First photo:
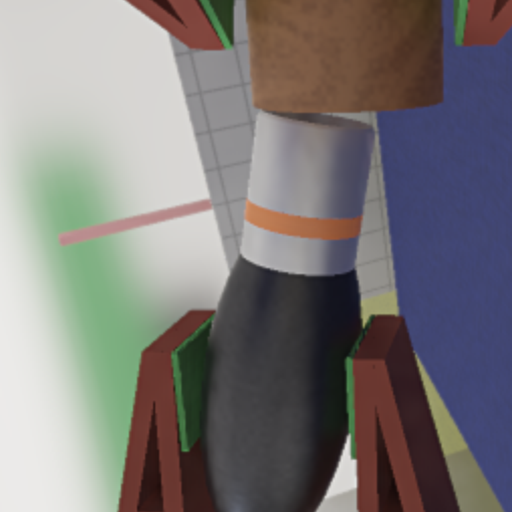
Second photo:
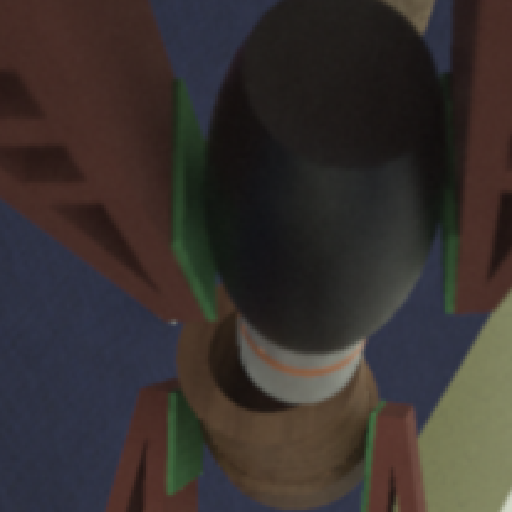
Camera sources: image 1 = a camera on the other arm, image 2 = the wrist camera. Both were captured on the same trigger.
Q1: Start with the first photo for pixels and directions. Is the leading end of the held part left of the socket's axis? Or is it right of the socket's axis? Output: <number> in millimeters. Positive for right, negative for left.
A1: -4.2
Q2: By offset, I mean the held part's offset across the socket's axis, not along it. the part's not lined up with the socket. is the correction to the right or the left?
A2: to the right
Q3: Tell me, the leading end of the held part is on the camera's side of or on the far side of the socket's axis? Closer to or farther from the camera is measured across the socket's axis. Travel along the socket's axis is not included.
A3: far side
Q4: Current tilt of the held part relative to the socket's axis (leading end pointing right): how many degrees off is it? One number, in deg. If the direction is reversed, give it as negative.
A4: 11
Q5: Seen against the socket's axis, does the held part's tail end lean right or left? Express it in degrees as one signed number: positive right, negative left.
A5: -11
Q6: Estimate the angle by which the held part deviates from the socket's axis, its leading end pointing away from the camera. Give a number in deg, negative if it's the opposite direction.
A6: 1
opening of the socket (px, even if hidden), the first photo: [349, 102]
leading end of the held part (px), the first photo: [317, 118]
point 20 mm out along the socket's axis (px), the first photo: [355, 250]
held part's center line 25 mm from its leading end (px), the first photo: [293, 298]
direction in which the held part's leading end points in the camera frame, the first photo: [0.17, -0.96, -0.21]
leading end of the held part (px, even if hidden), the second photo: [299, 347]
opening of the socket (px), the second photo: [269, 355]
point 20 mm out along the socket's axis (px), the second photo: [241, 283]
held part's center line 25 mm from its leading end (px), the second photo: [312, 265]
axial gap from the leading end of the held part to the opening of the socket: 2.0 mm
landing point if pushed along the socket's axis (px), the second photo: [301, 354]
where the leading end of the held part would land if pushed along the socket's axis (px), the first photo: [317, 102]
